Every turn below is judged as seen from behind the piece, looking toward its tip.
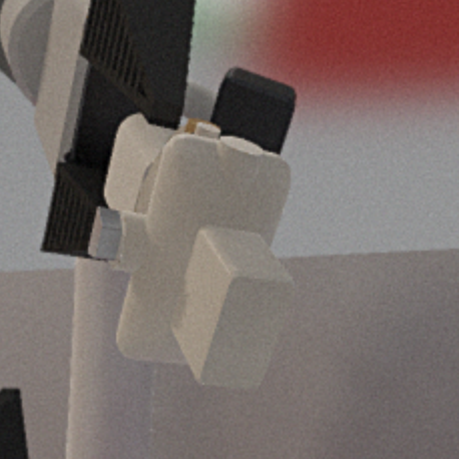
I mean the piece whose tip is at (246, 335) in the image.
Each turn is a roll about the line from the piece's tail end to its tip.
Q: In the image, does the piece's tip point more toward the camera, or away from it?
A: Toward
